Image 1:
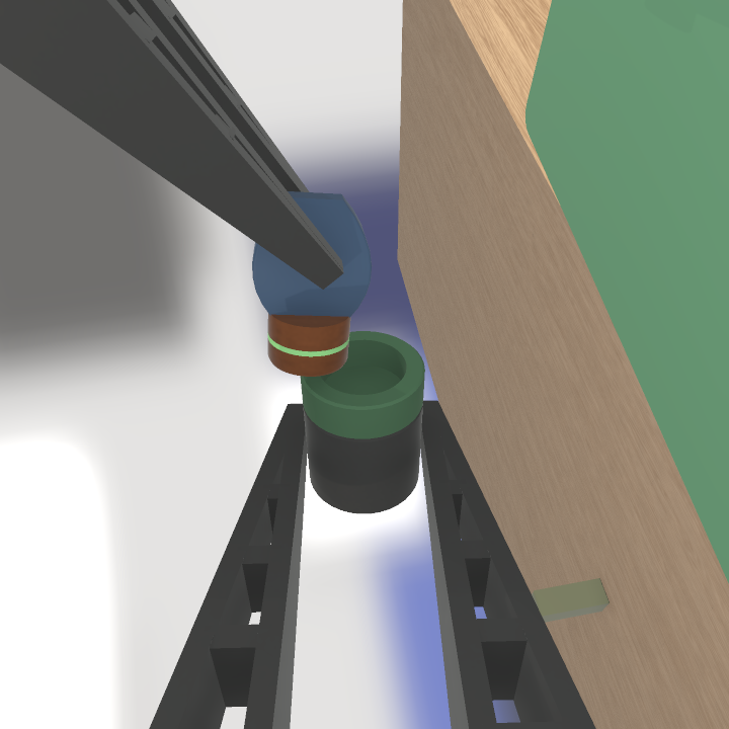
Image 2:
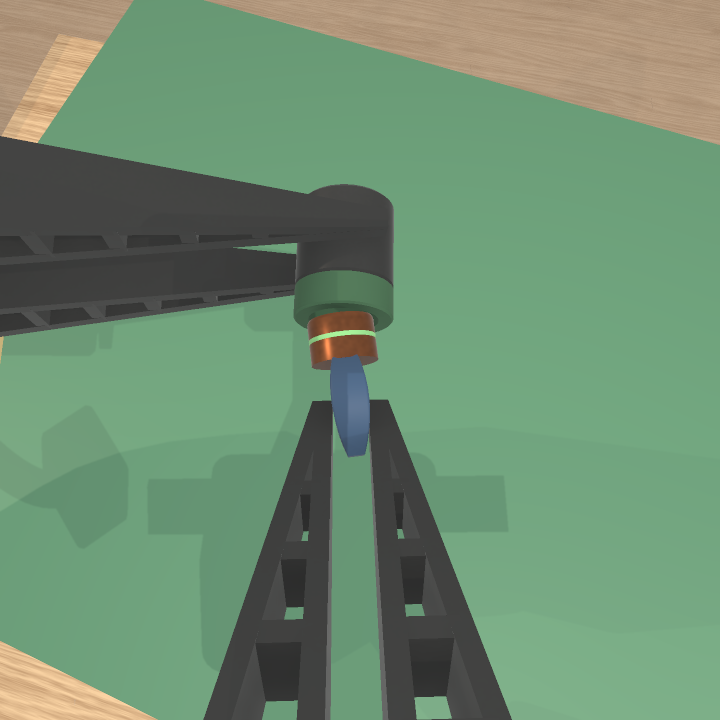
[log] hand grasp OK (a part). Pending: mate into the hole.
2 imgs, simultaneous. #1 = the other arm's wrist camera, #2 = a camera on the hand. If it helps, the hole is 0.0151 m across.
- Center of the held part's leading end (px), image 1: (307, 357)
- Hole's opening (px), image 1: (362, 365)
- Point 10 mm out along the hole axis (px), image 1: (361, 317)
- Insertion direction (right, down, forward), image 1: [0.01, 0.78, 0.62]
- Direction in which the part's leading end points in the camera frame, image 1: [-0.08, 0.87, 0.49]
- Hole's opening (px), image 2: (343, 320)
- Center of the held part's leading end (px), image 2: (339, 319)
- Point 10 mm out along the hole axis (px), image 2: (342, 365)
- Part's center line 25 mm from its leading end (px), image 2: (355, 445)
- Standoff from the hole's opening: 3 mm
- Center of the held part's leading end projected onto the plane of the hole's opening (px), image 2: (340, 305)
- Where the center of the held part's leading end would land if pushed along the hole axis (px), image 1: (309, 371)

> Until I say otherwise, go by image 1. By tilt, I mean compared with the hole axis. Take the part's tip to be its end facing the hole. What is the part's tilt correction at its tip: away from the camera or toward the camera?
The tip needs 8° away from the camera.

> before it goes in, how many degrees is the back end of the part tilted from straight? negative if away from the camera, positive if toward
-8°

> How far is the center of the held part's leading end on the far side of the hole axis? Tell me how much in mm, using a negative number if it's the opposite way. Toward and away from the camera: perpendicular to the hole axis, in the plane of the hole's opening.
-1

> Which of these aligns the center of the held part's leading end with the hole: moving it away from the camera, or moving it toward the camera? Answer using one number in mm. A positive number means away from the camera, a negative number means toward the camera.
1

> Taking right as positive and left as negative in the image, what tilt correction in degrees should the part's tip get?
6°

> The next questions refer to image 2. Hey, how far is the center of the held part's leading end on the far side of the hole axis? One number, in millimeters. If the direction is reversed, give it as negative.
-9

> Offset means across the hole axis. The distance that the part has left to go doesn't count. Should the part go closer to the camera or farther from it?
Farther
